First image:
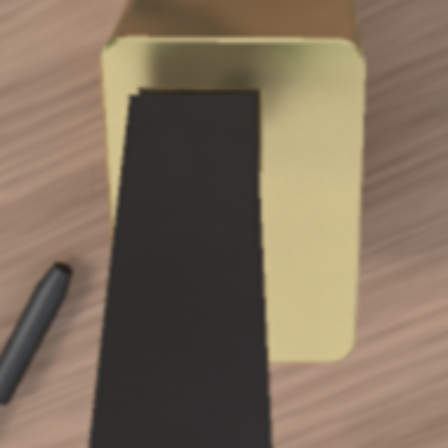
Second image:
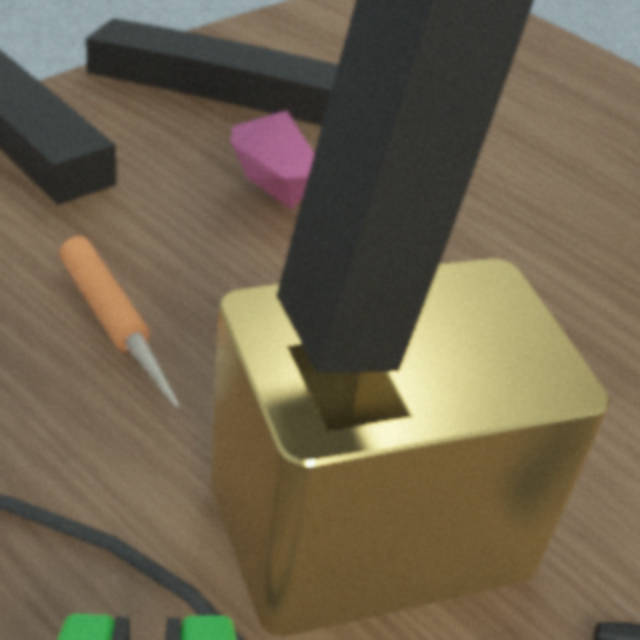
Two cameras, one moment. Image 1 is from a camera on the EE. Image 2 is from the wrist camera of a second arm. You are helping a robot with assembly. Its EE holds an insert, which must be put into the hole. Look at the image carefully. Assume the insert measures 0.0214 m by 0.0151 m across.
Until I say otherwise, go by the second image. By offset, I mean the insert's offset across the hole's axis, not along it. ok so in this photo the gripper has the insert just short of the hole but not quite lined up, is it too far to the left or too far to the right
too far to the left
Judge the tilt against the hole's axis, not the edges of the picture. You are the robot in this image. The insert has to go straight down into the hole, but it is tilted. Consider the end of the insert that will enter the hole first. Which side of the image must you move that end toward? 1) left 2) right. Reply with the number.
2
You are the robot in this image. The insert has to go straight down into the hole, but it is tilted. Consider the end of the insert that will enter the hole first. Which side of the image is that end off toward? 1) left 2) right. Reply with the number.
1
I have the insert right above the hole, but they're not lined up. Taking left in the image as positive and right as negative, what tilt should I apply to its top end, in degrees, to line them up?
7.6°
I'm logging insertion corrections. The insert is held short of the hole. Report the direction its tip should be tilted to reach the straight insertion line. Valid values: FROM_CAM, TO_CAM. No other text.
FROM_CAM
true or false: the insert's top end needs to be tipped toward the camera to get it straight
true
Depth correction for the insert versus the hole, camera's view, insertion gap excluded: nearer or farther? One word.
farther
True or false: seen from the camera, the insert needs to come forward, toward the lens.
False
